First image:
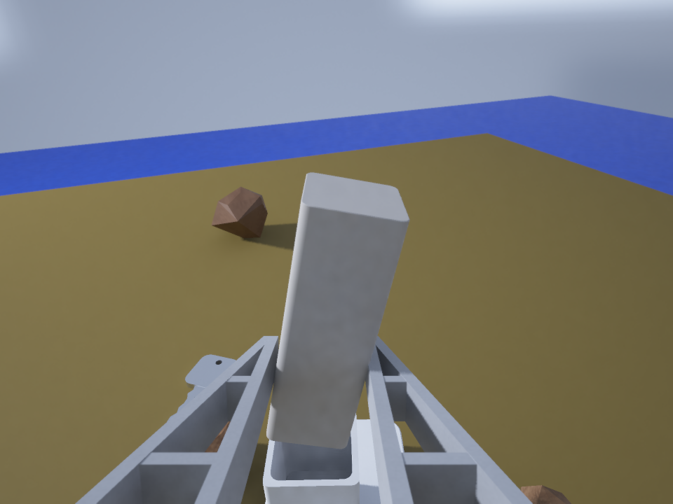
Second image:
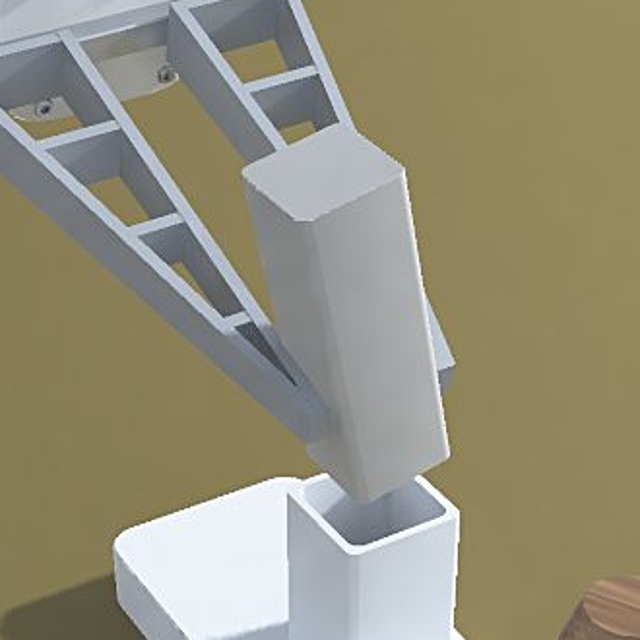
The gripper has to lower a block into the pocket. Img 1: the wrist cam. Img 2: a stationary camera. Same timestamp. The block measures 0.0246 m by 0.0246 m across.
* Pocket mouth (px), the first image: [312, 443]
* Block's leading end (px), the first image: [308, 412]
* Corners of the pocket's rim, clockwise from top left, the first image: [278, 413], [350, 411], [352, 479], [269, 480]
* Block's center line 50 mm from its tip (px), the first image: [336, 280]
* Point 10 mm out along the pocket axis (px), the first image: [311, 422]
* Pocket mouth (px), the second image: [372, 501]
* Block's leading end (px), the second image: [377, 452]
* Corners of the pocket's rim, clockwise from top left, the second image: [294, 489], [389, 455], [451, 512], [354, 549]
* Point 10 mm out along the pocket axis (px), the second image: [373, 465]
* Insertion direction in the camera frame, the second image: [-0.02, 0.78, 0.63]
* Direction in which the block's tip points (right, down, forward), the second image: [0.15, 0.68, 0.71]
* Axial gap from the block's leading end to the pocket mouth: 14 mm
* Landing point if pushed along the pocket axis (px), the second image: [376, 502]
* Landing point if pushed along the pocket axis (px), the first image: [311, 441]
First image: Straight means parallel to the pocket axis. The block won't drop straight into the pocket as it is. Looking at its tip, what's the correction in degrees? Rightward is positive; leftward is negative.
+12°
